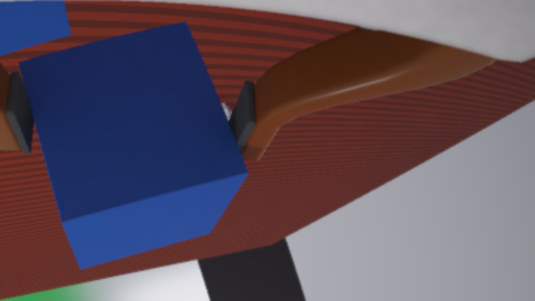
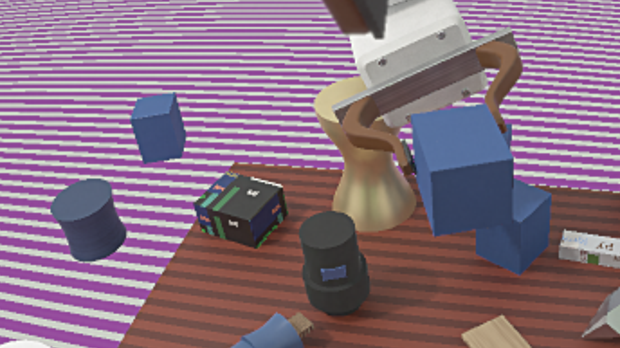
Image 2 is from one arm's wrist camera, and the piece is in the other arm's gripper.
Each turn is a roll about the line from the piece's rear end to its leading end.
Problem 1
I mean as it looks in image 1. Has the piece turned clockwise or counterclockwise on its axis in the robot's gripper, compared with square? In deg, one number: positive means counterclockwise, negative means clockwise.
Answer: 19
